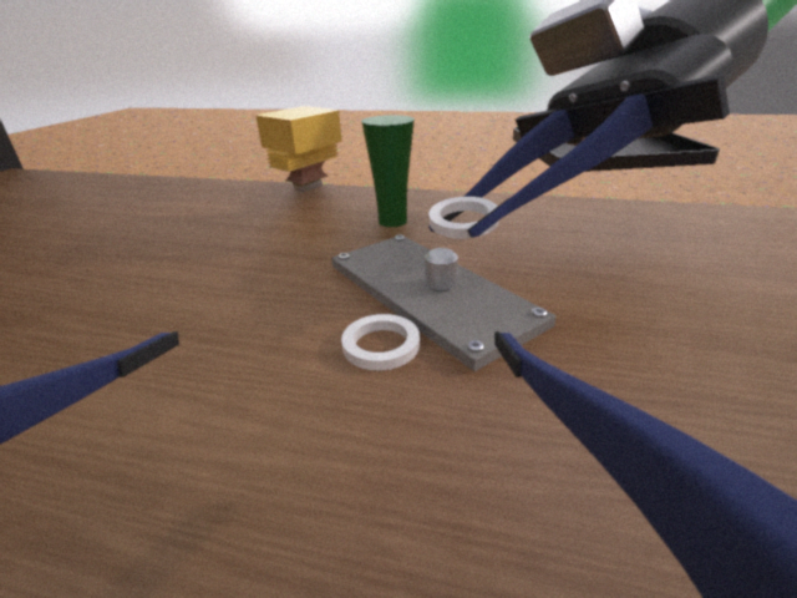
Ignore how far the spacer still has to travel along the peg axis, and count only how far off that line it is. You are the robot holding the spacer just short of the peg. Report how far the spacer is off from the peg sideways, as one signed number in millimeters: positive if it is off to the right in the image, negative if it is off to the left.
+11.1 mm
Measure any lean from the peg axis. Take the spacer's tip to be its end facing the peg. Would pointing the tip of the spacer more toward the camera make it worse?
No
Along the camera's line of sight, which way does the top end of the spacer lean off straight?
Toward the camera
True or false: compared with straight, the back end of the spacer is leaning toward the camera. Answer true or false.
true
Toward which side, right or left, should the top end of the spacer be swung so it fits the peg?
right
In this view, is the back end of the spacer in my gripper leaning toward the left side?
Yes
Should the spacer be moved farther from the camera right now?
No
